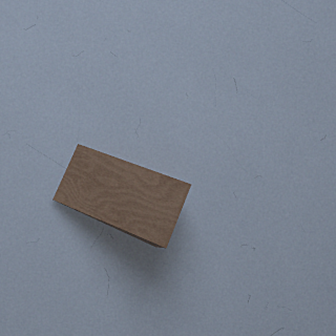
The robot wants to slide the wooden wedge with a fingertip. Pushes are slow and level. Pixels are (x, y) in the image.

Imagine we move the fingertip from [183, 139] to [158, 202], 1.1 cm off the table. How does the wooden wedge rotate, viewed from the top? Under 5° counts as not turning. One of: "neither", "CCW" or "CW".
CW

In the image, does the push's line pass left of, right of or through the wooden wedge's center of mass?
Right of it

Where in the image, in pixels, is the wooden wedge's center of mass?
[132, 199]

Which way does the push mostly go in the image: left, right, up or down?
down
